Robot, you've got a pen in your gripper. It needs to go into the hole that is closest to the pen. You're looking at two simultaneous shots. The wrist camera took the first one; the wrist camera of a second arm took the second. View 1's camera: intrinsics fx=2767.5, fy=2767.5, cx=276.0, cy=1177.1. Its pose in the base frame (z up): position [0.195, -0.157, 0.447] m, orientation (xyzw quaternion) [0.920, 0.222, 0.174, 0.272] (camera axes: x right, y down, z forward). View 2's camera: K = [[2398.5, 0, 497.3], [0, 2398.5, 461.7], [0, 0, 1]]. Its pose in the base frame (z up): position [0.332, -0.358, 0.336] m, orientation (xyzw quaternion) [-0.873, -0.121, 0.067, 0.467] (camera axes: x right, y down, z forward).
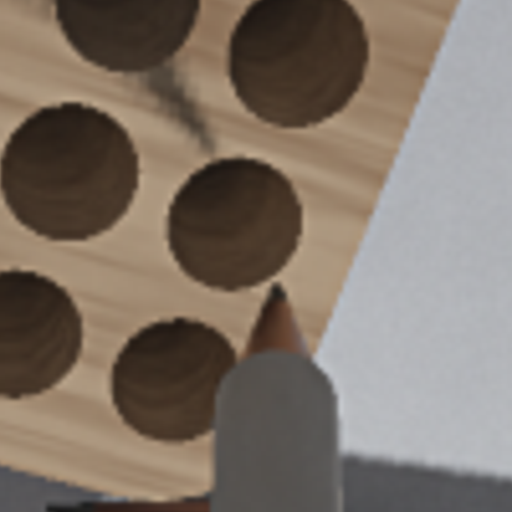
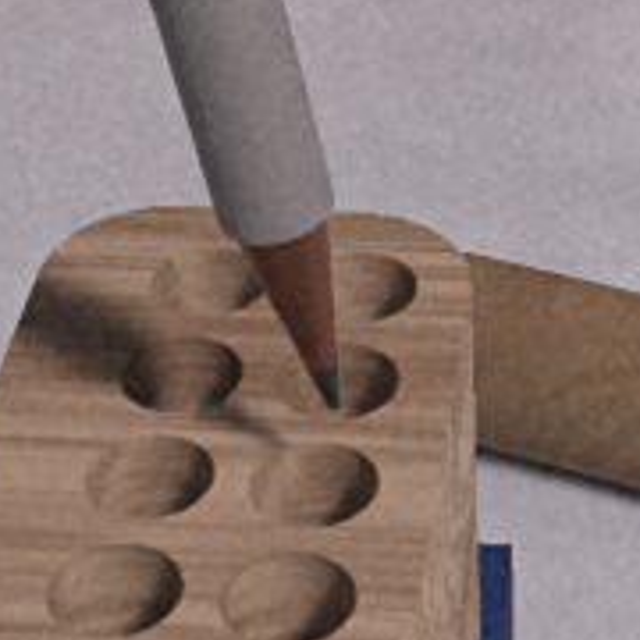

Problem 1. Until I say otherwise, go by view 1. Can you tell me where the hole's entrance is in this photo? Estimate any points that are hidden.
x=234, y=225
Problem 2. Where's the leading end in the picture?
x=276, y=287
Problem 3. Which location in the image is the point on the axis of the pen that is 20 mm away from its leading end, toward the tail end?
x=276, y=402
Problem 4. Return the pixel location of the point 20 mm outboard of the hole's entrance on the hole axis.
x=272, y=332
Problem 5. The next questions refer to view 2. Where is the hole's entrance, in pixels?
x=313, y=484
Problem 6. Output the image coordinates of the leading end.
x=334, y=407
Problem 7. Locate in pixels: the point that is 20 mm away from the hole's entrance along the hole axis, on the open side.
x=298, y=298
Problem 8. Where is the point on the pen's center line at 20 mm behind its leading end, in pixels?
x=279, y=219
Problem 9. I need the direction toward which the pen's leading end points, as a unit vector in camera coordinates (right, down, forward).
[0.17, 0.72, 0.67]
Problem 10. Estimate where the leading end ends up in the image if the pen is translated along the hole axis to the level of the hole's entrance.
x=340, y=489
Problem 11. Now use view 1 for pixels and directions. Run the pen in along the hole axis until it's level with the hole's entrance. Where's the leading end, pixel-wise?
x=259, y=239
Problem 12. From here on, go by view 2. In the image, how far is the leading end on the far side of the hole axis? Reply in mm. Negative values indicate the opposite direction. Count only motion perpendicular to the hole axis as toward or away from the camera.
-1.0
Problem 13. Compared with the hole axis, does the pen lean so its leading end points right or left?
Right
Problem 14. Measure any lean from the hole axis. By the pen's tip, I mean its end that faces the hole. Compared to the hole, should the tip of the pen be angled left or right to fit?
Left.
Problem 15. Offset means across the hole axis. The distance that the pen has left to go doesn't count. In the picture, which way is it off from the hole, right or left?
right
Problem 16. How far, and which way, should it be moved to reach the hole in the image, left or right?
2.2 mm left
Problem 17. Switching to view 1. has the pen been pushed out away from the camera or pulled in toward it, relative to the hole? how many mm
pushed out away from the camera, 2.0 mm
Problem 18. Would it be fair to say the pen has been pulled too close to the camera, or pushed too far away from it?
pushed
